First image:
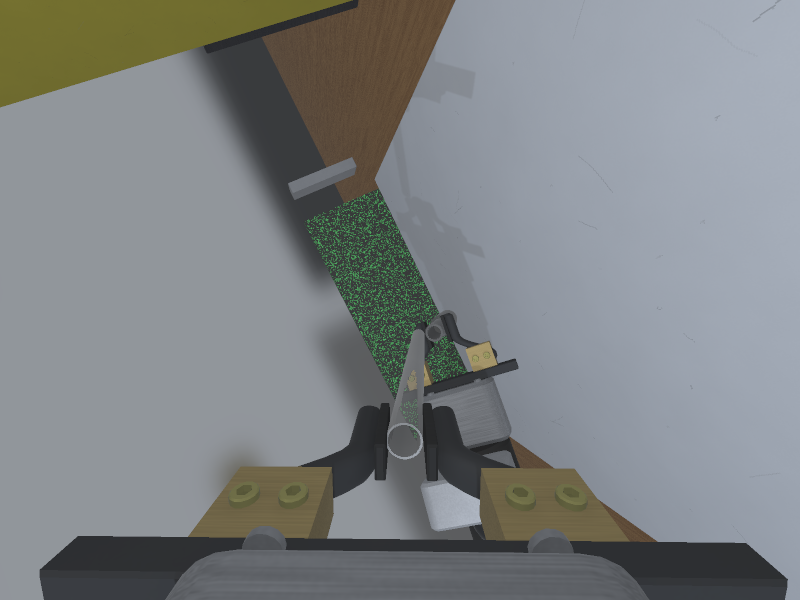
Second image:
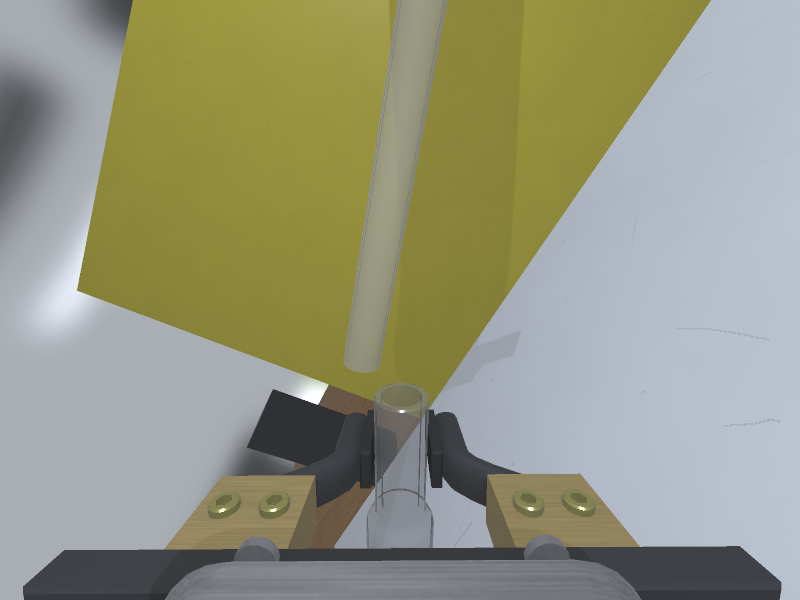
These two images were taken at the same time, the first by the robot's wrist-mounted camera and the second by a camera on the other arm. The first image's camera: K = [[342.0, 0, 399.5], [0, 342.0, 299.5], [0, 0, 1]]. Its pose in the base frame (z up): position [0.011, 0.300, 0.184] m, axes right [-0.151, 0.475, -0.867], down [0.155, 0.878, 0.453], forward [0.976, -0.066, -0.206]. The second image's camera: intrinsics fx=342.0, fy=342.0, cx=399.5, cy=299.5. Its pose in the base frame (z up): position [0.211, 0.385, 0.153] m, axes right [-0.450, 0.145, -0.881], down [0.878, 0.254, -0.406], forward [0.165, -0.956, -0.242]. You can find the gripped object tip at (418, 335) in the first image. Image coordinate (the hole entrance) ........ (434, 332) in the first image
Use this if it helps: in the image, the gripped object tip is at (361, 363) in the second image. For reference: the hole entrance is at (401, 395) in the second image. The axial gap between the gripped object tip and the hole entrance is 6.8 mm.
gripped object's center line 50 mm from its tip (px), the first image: (416, 349)
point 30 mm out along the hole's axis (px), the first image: (426, 340)
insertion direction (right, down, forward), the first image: [0.25, -0.06, 0.97]
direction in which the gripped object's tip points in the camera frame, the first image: [0.07, -0.05, 1.00]
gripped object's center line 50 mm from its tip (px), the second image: (400, 130)
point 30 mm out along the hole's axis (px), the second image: (403, 266)
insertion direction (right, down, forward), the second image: [-0.01, 0.97, 0.26]
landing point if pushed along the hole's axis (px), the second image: (362, 389)
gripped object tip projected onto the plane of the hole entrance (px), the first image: (420, 333)
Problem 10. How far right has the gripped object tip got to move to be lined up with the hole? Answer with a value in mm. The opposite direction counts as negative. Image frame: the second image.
9.2
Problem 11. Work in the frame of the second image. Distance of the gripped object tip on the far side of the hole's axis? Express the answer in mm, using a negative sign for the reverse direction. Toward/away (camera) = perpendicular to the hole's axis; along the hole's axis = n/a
3.0
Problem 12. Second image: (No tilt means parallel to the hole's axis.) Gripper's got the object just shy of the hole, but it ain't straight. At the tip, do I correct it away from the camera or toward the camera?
Toward
